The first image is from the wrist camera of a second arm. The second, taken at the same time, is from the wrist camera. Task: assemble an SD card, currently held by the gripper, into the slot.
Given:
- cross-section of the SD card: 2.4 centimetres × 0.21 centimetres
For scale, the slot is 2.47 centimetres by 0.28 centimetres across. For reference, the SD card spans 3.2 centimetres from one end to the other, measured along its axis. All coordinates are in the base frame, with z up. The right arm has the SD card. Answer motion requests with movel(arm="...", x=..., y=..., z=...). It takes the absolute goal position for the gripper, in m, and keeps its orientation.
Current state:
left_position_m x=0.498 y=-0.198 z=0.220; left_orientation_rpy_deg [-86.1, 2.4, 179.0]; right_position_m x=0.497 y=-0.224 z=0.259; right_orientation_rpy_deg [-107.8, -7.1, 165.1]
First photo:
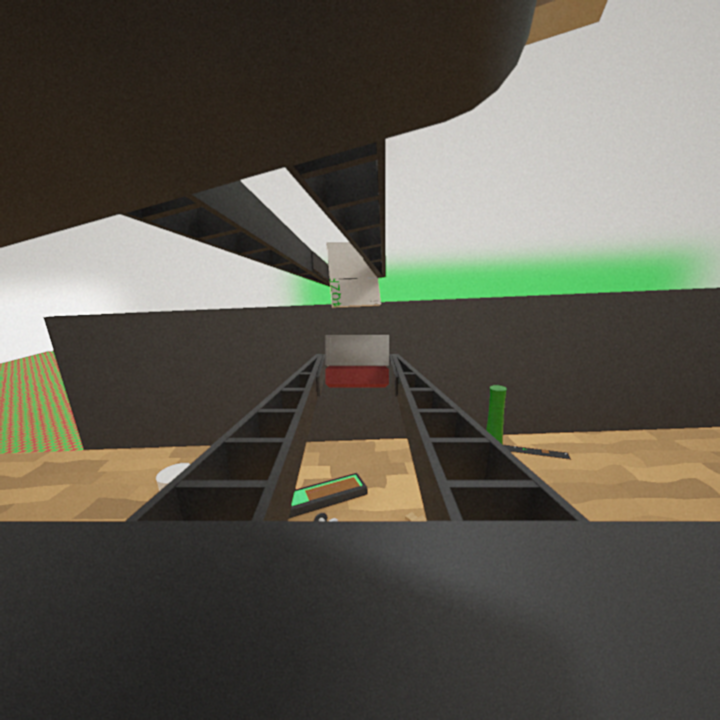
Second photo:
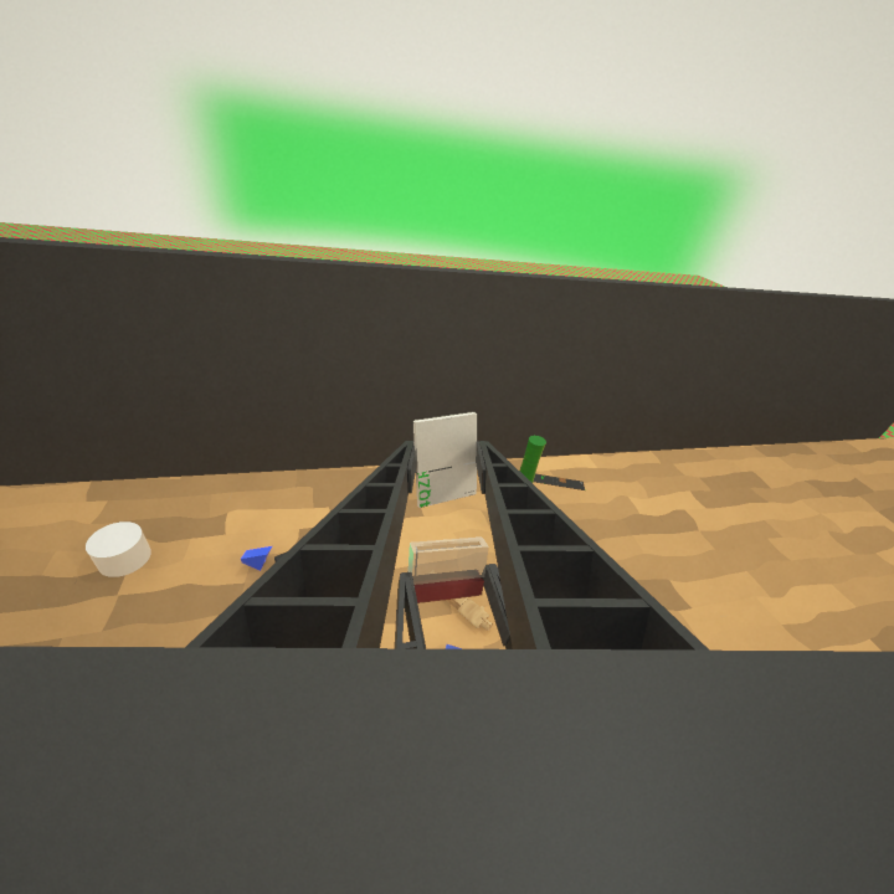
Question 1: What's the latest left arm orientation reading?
[-86.1, 2.4, 179.0]

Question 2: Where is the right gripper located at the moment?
x=0.497 y=-0.224 z=0.259
